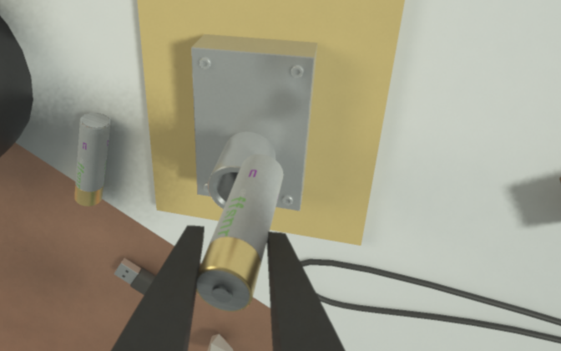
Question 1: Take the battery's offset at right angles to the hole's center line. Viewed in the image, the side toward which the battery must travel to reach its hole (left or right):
Left
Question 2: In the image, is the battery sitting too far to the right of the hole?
Yes
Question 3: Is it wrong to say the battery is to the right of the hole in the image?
No
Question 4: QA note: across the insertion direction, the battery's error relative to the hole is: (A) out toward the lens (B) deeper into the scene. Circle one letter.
A
